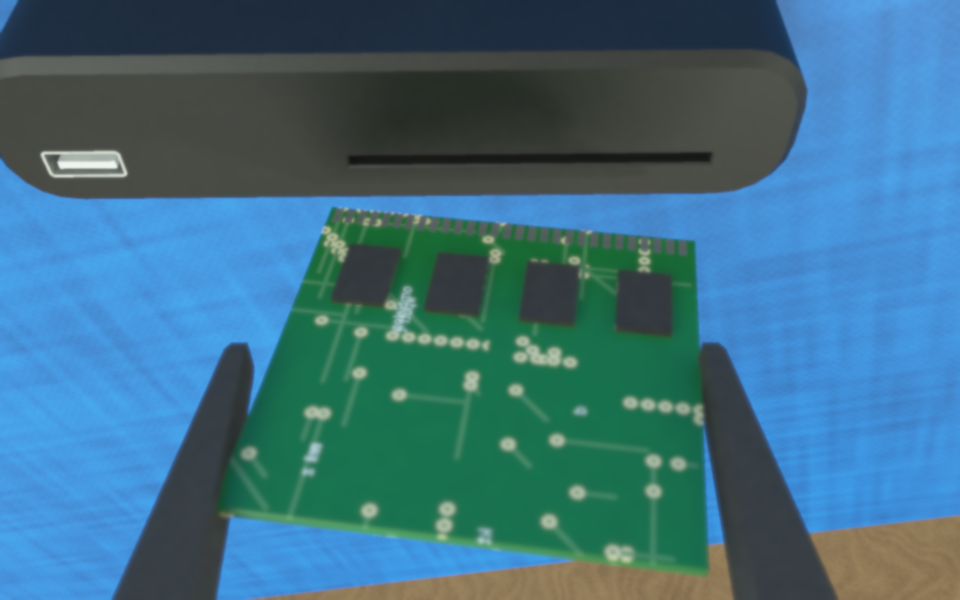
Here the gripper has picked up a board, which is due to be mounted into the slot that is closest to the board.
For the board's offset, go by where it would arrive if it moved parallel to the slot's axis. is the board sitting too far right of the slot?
no

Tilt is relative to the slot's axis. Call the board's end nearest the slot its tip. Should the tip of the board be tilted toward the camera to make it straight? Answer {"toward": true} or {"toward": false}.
{"toward": true}

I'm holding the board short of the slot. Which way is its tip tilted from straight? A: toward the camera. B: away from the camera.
B

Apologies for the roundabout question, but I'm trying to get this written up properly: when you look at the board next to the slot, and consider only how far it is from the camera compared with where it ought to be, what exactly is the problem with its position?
It's too far from the camera

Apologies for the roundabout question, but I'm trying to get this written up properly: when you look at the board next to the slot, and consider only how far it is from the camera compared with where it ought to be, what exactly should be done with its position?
Move it closer to the camera

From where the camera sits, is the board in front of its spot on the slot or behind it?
behind

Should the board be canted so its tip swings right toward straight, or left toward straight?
Left

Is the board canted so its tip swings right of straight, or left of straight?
Right

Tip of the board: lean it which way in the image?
Left
